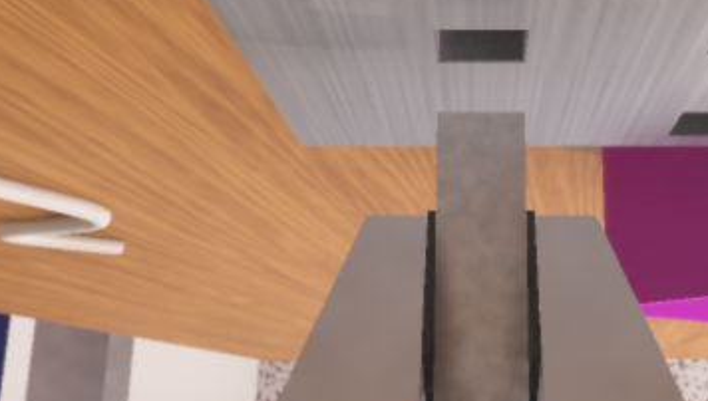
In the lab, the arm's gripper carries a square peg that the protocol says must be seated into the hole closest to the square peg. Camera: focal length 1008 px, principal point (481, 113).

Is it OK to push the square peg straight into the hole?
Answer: Yes. It's lined up and straight, so slide it straight in.

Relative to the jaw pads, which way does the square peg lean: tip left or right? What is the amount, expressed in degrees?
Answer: 0.0°

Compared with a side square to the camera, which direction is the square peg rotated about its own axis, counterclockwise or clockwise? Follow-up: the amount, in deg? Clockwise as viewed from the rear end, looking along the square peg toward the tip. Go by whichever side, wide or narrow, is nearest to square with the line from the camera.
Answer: 0.0°
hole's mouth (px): (481, 46)
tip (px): (481, 124)
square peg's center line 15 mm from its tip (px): (481, 260)
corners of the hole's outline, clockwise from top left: (435, 30), (526, 30), (523, 61), (439, 61)
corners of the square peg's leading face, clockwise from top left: (437, 112), (525, 112), (521, 135), (440, 135)
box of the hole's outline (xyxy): [435, 30, 526, 61]
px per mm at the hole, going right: 8.9
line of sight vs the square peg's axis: 73.9°
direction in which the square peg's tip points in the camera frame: [0.00, -0.96, 0.29]
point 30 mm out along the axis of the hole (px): (481, 316)
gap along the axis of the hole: 0.92 cm
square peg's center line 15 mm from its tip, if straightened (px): (481, 260)
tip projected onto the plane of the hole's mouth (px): (481, 46)
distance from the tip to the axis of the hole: 0.01 cm
